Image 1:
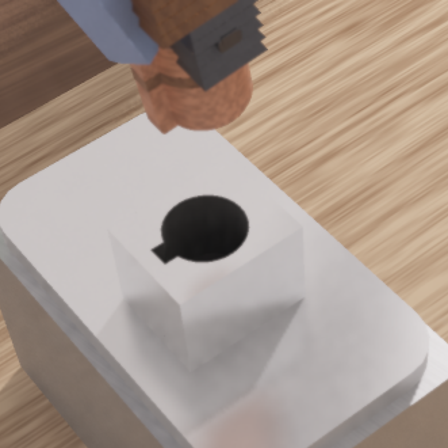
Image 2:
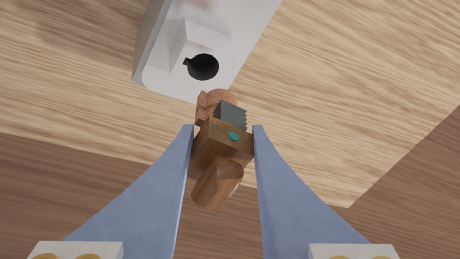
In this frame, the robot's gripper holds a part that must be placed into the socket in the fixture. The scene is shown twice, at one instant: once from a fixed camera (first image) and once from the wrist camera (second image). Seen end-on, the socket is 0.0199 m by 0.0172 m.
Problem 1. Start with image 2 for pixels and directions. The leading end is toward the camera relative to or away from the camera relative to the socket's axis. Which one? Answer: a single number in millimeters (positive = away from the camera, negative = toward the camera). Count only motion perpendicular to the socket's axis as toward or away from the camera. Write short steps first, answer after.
Image 2: leading end at (220, 102), socket at (203, 67)
Image 1: leading end at (206, 95), socket at (204, 228)
Let g be the gap along the axis, d the offset away from image 2's camera, and s the offset to the right in image 2
s ≈ 5.3 mm
In image 2 it looks 17.4 mm out along the axis: 0.55 g + 0.83 d - 0.02 s = 17.4
In image 1 it looks 23.0 mm out along the axis: 0.66 g - 0.32 d + 0.68 s = 23.0
Solving: g = 30.0 mm, d = 1.2 mm
So: 1.2

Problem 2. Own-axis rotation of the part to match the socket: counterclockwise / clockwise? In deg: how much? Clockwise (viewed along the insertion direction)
2° counterclockwise

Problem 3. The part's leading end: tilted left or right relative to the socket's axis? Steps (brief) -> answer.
Leading end at (220, 102)
50 mm back along its center line: (216, 181)
If it were straight, that would be at (235, 183)
The difference has a component of 18.0 px left
At about 2.62 px/mm, that's 18.0 / 2.62 = 6.9 mm
Its tail end leans asin(6.9 / 50) = 8° that way, so its leading end points right
So: right

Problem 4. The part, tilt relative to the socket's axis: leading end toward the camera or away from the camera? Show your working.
If it were straight, the part would be seen about 39° from end-on
It's seen about 37° from end-on
Its tail end leans 39 - 37 = 2° toward the camera, so its leading end points away from the camera
So: away
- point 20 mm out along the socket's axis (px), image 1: (195, 155)
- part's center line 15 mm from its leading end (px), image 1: (191, 36)
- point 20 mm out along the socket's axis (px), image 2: (206, 89)
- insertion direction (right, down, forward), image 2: [-0.14, -0.67, 0.73]
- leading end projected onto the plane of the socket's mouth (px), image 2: (213, 67)
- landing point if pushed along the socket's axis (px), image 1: (219, 209)

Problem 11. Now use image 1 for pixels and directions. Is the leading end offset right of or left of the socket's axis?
right

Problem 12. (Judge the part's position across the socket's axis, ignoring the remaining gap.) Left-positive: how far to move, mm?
3.2 mm

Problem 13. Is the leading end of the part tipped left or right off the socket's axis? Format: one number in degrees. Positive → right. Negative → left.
6

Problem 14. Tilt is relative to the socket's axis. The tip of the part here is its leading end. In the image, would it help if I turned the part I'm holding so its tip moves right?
No
